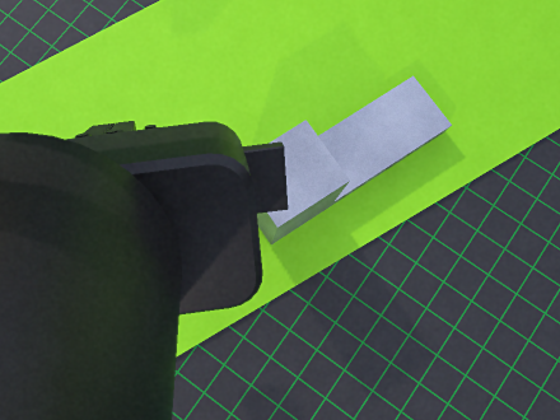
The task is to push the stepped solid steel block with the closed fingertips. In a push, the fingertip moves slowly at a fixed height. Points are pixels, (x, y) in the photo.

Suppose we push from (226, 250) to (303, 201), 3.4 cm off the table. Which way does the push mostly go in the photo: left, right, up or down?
right

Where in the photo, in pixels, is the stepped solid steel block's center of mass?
(313, 172)

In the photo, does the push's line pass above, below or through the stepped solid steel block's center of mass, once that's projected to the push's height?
Below it

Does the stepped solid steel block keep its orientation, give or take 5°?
No
